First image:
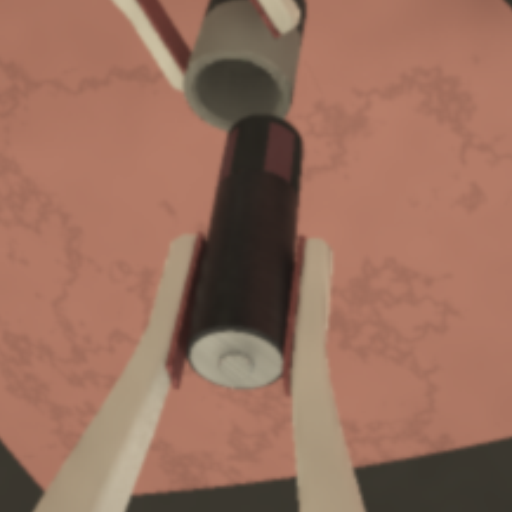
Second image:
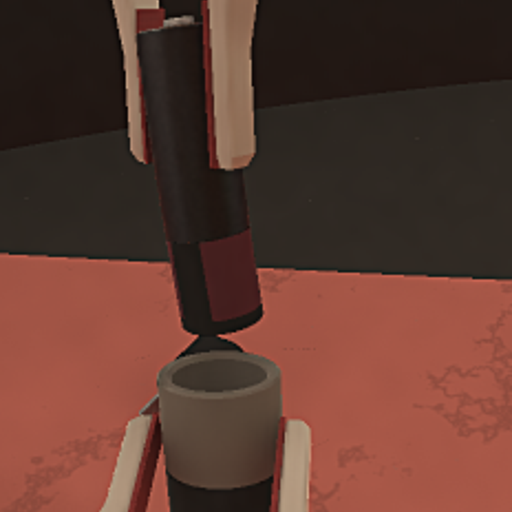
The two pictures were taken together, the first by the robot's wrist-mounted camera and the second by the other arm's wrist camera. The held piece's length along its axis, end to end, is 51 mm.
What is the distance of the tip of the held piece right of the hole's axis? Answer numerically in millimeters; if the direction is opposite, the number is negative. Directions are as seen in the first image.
7

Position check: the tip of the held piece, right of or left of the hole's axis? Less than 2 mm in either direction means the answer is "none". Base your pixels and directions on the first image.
Right

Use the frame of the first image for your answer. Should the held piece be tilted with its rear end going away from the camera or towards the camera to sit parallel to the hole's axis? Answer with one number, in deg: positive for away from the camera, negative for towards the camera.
7

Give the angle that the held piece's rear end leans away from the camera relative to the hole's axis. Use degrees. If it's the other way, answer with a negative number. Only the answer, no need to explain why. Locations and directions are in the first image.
-7

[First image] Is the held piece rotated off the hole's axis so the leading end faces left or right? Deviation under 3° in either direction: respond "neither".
neither

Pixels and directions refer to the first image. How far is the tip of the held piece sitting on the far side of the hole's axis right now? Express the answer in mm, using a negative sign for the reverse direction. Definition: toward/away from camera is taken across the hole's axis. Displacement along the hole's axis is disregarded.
5
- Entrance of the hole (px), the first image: (237, 94)
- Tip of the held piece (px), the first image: (264, 144)
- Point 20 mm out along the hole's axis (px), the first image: (218, 172)
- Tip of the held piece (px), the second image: (223, 321)
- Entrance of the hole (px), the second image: (218, 371)
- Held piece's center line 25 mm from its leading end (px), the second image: (199, 178)
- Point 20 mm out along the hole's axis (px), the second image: (213, 252)
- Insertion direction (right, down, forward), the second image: [-0.01, 0.97, 0.23]
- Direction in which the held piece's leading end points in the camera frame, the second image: [0.10, 0.95, 0.29]
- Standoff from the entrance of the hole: 6 mm
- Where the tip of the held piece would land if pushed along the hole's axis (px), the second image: (224, 353)
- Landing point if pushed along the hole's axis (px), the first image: (268, 122)

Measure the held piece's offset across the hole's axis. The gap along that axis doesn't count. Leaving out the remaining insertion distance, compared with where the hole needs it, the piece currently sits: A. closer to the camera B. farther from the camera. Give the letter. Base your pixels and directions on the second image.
B

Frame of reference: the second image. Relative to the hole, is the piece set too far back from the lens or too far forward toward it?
Too far back from the lens, 9 mm.
